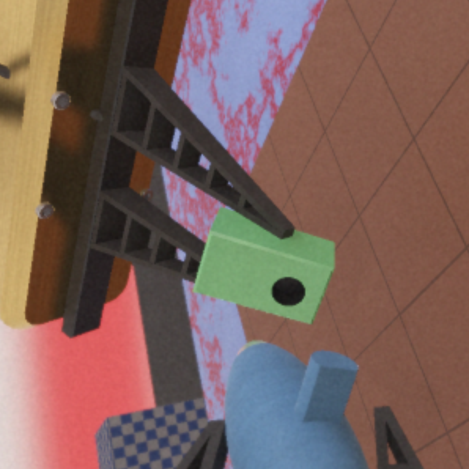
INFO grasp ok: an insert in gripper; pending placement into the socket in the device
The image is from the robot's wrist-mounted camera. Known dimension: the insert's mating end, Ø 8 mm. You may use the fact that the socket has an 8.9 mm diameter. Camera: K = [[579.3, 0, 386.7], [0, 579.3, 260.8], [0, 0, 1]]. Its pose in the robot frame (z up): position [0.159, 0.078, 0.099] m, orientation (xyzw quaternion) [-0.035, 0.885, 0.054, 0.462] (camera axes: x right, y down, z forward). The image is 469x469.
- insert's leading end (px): (254, 356)
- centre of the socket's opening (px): (288, 291)
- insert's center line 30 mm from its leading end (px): (287, 435)
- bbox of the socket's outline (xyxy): [271, 277, 305, 306]
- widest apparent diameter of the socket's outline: 34 px
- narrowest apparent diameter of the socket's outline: 29 px
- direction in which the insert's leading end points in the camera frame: [-0.39, -0.32, 0.87]
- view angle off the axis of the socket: 31°
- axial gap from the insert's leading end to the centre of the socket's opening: 27 mm
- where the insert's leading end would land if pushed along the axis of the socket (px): (267, 292)
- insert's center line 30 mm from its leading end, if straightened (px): (234, 462)

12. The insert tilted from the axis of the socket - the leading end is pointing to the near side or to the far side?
far side

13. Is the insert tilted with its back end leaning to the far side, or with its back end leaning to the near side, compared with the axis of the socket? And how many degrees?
near side, 11°

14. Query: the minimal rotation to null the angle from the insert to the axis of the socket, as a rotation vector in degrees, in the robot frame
[1, 17, -10]

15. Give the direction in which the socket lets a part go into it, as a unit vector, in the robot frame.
[0.82, -0.35, -0.46]

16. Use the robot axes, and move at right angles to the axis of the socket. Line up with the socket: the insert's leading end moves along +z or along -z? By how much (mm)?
-z, 5 mm

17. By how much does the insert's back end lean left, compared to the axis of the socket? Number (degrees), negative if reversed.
-16

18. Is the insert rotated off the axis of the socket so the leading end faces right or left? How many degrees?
left, 16°

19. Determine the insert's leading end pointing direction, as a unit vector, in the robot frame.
[0.96, -0.20, -0.19]
